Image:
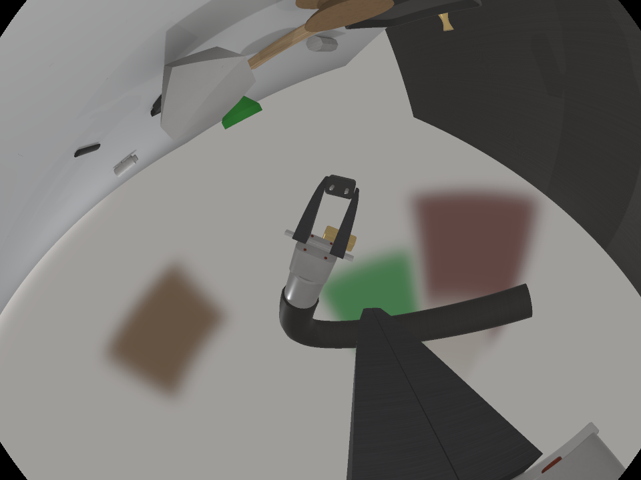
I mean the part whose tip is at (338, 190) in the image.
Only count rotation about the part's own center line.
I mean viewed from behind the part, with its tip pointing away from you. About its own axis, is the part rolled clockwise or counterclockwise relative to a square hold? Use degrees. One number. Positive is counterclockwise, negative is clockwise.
-8.0
